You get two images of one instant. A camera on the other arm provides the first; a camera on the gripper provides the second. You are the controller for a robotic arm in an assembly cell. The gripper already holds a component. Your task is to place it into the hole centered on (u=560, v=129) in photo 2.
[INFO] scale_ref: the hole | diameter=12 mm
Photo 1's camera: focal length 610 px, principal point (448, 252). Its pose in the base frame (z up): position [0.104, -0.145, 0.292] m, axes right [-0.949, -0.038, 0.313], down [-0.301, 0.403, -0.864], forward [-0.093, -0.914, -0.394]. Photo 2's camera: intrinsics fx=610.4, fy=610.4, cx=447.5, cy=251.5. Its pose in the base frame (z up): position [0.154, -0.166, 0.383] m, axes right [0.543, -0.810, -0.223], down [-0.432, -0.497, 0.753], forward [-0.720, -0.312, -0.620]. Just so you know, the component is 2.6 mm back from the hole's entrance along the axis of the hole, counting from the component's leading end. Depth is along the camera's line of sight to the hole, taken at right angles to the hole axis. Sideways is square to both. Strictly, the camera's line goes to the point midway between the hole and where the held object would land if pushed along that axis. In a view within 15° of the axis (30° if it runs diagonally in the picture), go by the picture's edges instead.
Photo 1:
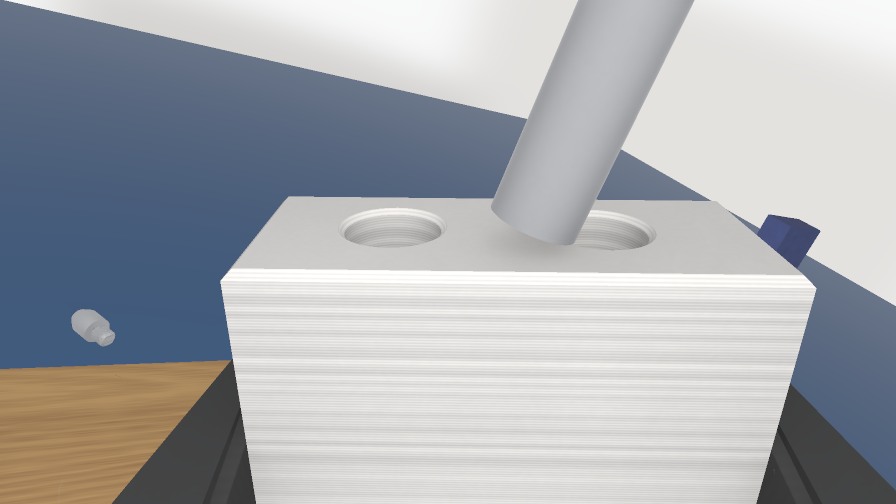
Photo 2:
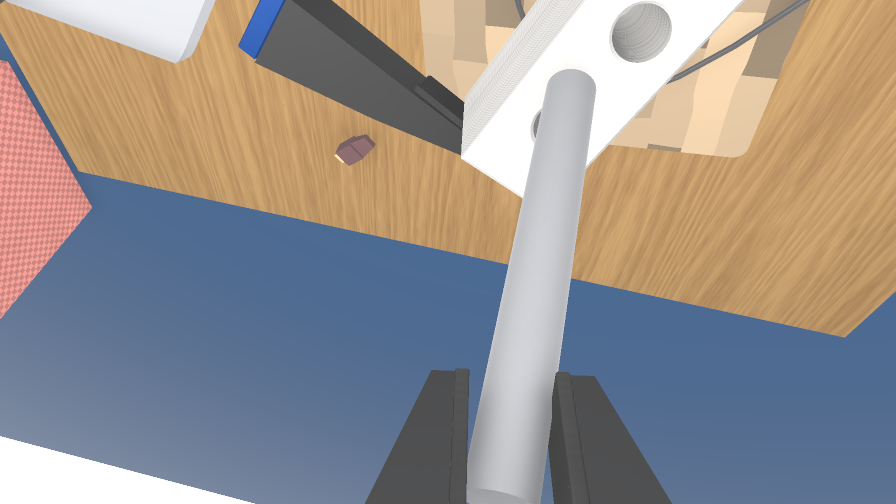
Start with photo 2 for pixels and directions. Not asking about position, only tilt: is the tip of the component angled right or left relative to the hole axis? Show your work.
Tip at (571, 89)
50 mm back along its center line: (538, 279)
If it were straight, that would be at (611, 215)
The difference has a component of 90.5 px left
At about 6.56 px/mm, that's 90.5 / 6.56 = 13.8 mm
Its back end leans asin(13.8 / 50) = 16° that way, so its tip points right
Final answer: Right
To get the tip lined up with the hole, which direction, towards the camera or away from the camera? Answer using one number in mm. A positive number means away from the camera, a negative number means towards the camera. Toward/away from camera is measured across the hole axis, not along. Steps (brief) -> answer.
Photo 2: tip at (571, 89), hole at (560, 129)
Photo 1: tip at (532, 222), hole at (599, 228)
Let g be the gap along the axis, d the offset away from photo 2's camera, and s the offset to the right in photo 2
s ≈ 4.5 mm
In photo 2 it looks -7.3 mm out along the axis: 0.43 g + 0.9 d - 0.03 s = -7.3
In photo 1 it looks -0.1 mm out along the axis: 0.93 g + 0.33 d + 0.13 s = -0.1
Solving: g = 2.5 mm, d = -9.2 mm
Final answer: +9.2
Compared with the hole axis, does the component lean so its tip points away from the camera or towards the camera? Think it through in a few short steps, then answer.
Tip at (571, 89)
50 mm back along its center line: (538, 279)
If it were straight, that would be at (611, 215)
The difference has a component of 54.7 px away from the camera
At about 5.2 px/mm, that's 54.7 / 5.2 = 10.5 mm
Its back end leans asin(10.5 / 50) = 12° that way, so its tip points towards the camera
Final answer: Towards
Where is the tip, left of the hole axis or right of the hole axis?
Right
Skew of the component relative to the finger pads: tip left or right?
Right
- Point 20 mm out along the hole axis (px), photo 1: (618, 59)
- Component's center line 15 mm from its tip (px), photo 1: (590, 97)
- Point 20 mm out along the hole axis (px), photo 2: (570, 171)
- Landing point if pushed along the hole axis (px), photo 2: (569, 85)
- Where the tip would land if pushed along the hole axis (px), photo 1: (531, 243)
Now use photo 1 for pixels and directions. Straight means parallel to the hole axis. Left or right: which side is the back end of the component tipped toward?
Right
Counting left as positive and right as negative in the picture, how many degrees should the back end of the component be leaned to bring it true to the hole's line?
20°
